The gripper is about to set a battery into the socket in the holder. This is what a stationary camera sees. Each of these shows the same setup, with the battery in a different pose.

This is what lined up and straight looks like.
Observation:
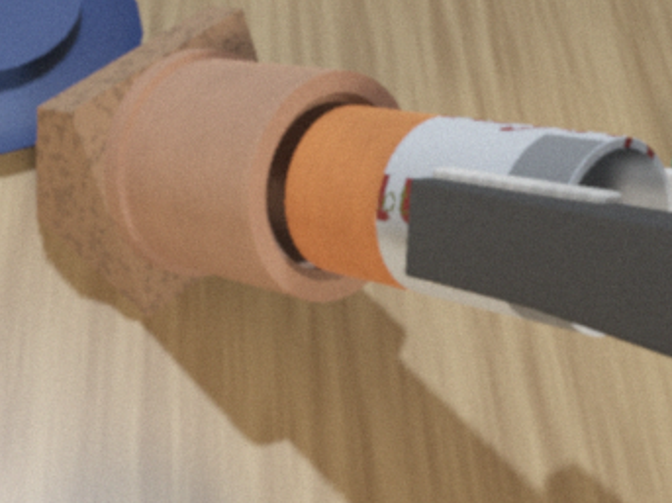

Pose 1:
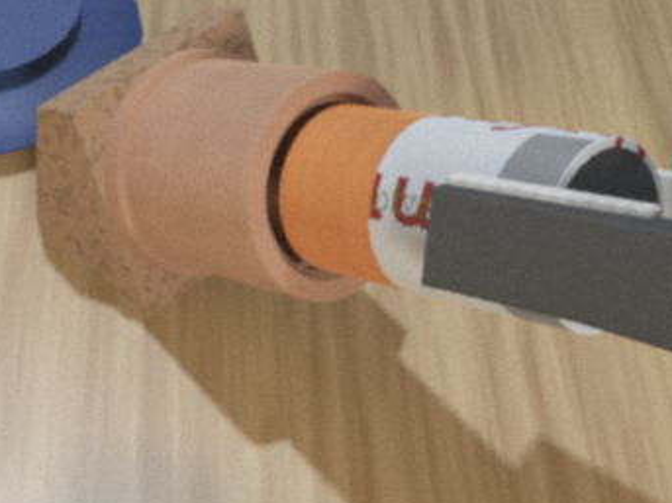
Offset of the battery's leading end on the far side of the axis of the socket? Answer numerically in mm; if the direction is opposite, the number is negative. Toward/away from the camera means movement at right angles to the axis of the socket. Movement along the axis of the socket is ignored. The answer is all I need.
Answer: -0.1
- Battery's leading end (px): [339, 187]
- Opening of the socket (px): [336, 187]
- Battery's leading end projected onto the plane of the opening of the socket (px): [335, 187]
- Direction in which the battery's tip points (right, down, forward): [-0.59, -0.14, 0.79]

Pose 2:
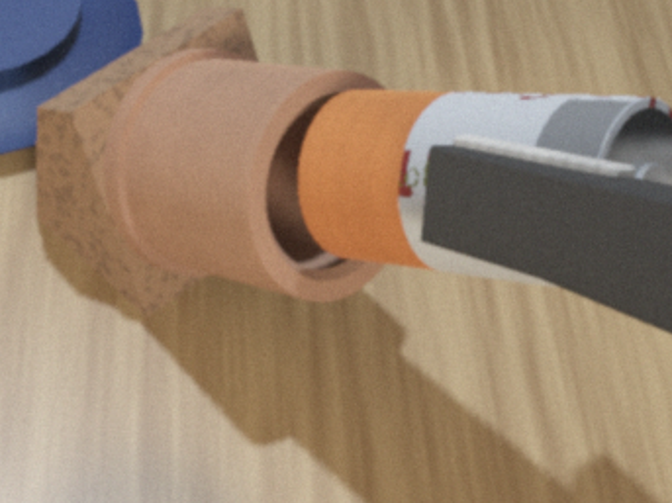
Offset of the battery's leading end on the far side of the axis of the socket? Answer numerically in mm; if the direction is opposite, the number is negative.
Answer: -0.5
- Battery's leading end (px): [353, 174]
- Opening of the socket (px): [336, 187]
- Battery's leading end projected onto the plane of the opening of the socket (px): [336, 171]
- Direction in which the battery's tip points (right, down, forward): [-0.66, -0.08, 0.75]

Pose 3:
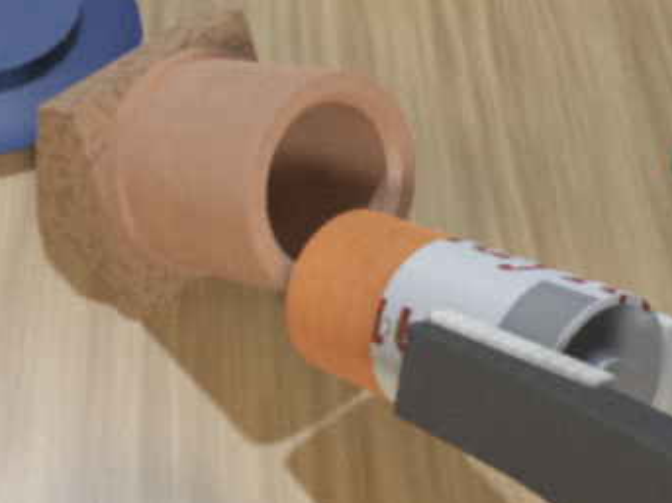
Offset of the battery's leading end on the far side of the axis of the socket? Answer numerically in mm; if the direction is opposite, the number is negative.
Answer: 5.7
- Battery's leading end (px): [348, 289]
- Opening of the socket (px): [336, 187]
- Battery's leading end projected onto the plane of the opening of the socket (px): [334, 286]
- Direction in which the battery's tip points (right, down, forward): [-0.56, -0.22, 0.80]

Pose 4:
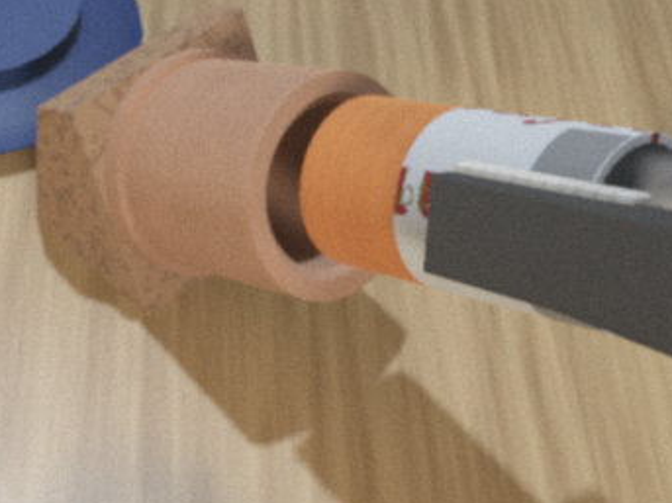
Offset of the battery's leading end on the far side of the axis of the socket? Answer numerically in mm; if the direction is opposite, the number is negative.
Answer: -2.4
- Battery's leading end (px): [361, 180]
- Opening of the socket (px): [336, 187]
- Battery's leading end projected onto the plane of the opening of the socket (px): [329, 175]
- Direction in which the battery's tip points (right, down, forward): [-0.59, -0.15, 0.79]

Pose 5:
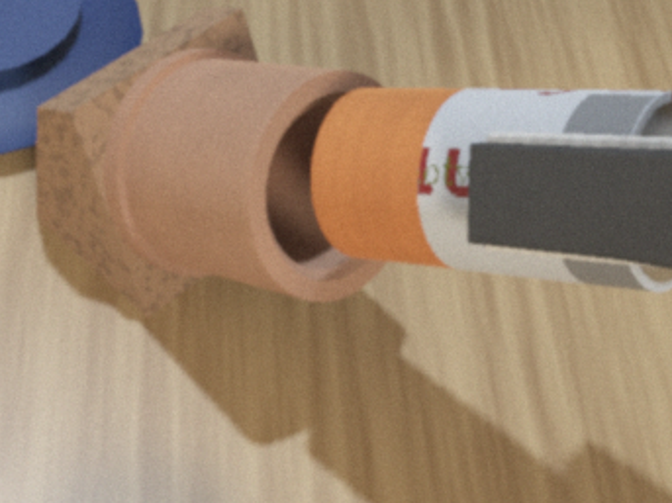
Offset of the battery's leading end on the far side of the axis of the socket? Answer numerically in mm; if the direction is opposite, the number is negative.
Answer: -0.8
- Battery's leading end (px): [362, 173]
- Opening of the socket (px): [336, 187]
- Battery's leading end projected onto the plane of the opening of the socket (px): [336, 168]
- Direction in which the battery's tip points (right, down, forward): [-0.70, -0.07, 0.71]

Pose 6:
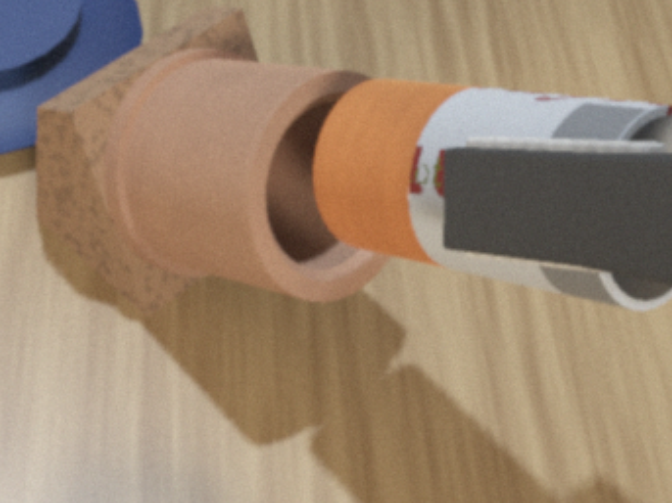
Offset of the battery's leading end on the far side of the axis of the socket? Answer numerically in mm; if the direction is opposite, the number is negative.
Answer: -0.8
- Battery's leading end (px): [374, 164]
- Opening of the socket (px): [336, 187]
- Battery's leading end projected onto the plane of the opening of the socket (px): [338, 158]
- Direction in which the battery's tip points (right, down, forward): [-0.59, -0.14, 0.79]

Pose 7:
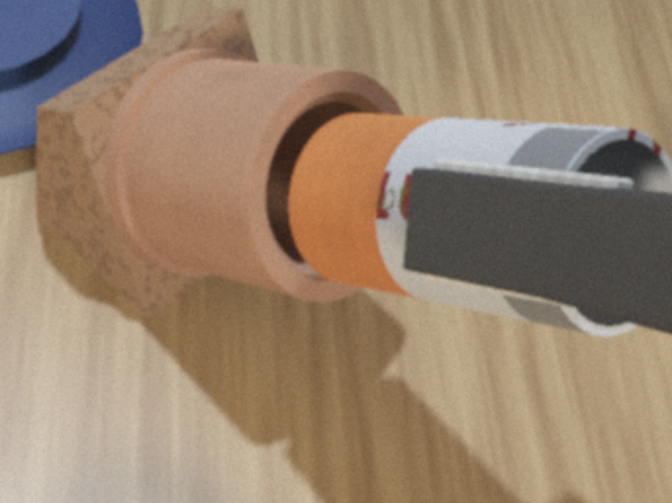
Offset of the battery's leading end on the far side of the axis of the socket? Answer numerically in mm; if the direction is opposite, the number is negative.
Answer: -2.8
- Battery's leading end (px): [353, 198]
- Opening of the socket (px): [336, 187]
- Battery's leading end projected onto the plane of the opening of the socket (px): [324, 193]
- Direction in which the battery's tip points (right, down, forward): [-0.54, -0.09, 0.83]
